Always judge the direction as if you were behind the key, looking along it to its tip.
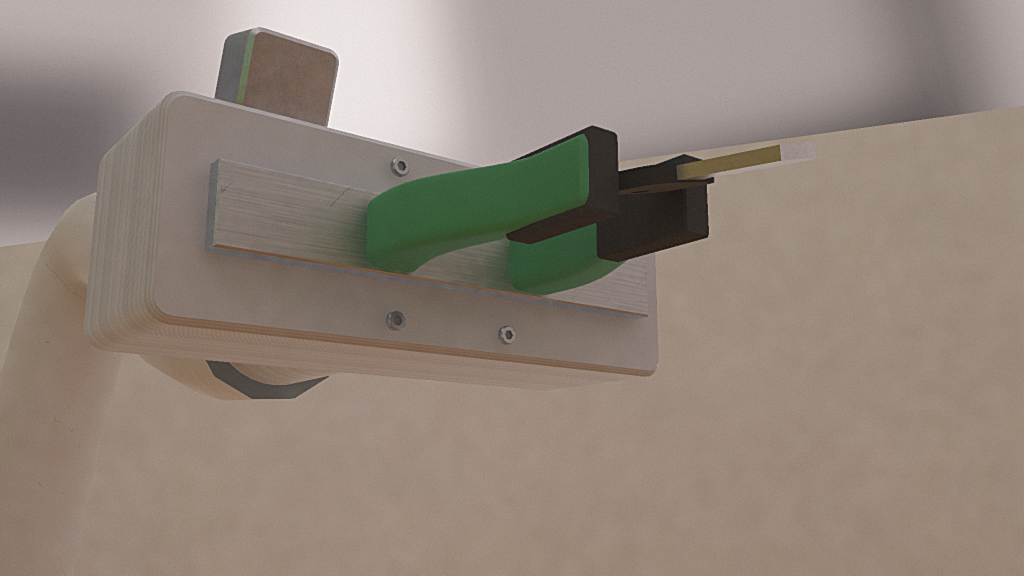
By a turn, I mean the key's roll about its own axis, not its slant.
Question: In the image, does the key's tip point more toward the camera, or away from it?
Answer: toward
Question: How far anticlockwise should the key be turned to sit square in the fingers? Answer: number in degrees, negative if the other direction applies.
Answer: +12
